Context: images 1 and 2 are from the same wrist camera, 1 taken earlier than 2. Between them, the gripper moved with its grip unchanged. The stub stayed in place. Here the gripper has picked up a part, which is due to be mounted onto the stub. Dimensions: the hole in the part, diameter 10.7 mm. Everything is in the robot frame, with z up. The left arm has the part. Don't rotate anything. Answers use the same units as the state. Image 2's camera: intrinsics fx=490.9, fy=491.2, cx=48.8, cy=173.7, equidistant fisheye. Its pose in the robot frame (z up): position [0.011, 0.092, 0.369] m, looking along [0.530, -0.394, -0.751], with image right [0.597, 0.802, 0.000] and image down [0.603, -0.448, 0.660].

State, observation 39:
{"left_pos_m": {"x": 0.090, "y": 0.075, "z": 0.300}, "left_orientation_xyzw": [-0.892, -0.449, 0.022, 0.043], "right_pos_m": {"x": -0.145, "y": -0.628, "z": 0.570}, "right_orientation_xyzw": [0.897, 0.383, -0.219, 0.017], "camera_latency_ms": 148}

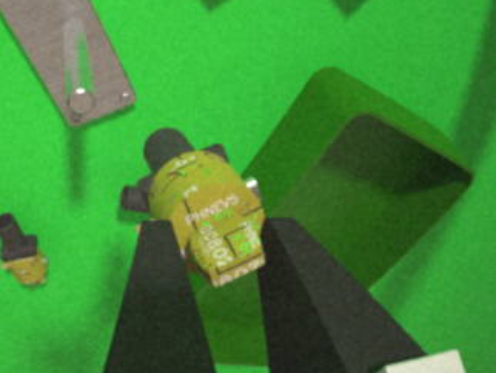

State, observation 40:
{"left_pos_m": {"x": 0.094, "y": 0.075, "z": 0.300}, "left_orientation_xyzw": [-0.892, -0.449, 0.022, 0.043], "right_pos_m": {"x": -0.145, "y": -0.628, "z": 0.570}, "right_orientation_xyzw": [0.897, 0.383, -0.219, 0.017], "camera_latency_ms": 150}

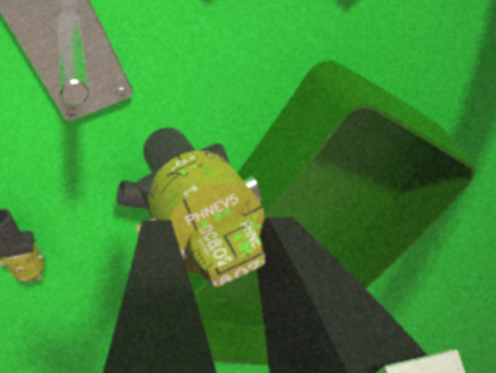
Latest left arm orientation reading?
[-0.892, -0.449, 0.022, 0.043]
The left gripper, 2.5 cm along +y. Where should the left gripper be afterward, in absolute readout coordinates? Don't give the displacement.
{"x": 0.094, "y": 0.100, "z": 0.300}
